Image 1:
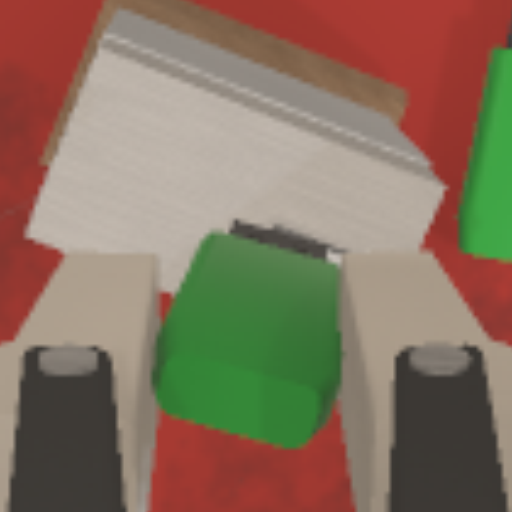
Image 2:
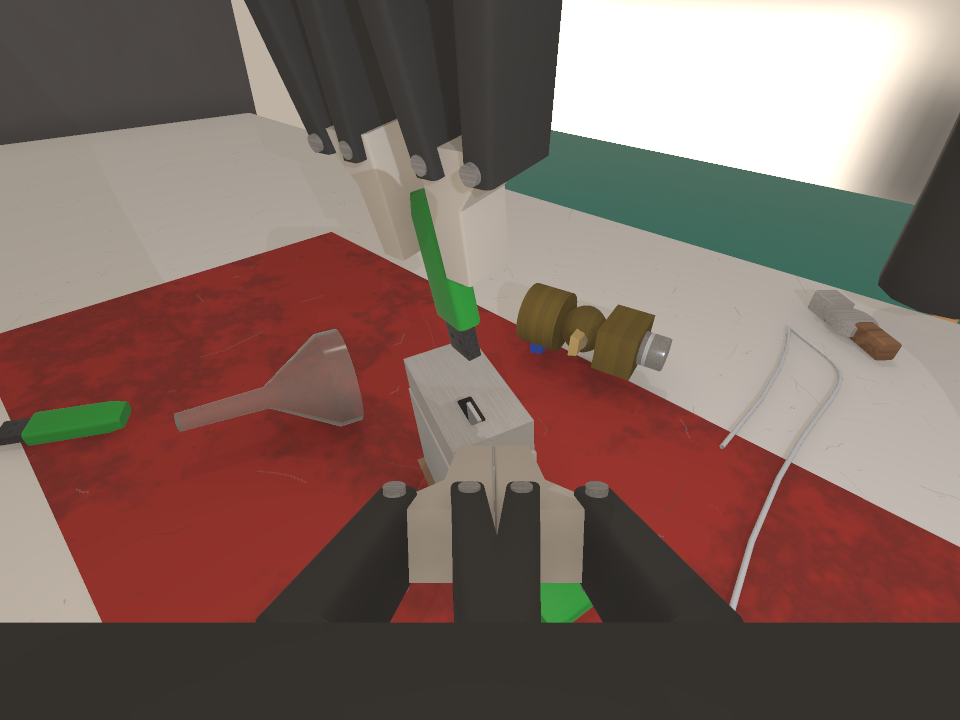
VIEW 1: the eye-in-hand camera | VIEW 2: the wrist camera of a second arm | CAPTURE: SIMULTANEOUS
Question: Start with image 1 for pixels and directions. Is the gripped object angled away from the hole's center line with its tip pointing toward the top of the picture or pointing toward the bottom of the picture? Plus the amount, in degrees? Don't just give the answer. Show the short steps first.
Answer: Tip at (276, 249)
30 mm back along its center line: (256, 328)
If it were straight, that would be at (296, 324)
The difference has a component of 3.4 px toward the bottom of the picture
At about 9.38 px/mm, that's 3.4 / 9.38 = 0.4 mm
Its rear end leans asin(0.4 / 30) = 1° that way, so its tip points toward the top of the picture
=> 1° up
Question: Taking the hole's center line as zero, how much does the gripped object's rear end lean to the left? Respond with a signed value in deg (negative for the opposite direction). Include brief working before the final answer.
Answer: Tip at (276, 249)
30 mm back along its center line: (256, 328)
If it were straight, that would be at (296, 324)
The difference has a component of 39.7 px to the left
At about 9.93 px/mm, that's 39.7 / 9.93 = 4.0 mm
Its rear end leans asin(4.0 / 30) = 8° that way, so its tip points to the right
=> 8
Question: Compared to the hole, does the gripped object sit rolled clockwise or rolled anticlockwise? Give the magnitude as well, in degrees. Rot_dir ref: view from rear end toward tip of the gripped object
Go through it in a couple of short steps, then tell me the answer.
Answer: Across its tip, its midline runs from (229, 235) to (323, 262)
Matched to the hole, that would run from (231, 230) to (321, 268)
So it's rolled about 7° anticlockwise
=> 7° anticlockwise
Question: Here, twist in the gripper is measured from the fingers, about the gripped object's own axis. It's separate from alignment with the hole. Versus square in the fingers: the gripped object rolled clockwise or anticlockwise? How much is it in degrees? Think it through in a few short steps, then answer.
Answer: Across its tip, its midline runs from (229, 235) to (323, 262)
Square in the fingers, that would run from (227, 247) to (325, 250)
So it's rolled about 15° clockwise
=> 15° clockwise
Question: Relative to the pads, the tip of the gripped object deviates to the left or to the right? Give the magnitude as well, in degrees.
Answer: 6° right
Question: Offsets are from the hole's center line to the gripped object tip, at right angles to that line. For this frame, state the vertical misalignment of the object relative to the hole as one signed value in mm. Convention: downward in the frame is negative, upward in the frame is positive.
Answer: +6.1 mm
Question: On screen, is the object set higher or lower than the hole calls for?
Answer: higher
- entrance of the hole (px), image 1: (310, 257)
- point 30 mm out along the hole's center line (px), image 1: (334, 325)
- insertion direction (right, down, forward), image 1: [-0.04, -0.08, 1.00]
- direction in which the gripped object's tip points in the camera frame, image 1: [0.10, -0.10, 0.99]
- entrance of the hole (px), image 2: (471, 410)
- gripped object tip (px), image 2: (466, 350)
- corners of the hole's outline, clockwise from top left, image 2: (456, 401), (470, 396), (486, 420), (471, 426)
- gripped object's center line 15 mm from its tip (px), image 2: (456, 309)
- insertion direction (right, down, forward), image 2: [0.07, 0.77, 0.63]
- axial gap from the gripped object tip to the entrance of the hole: 18.2 mm
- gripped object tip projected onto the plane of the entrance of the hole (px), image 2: (471, 392)
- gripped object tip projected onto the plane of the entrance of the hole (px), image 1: (267, 214)
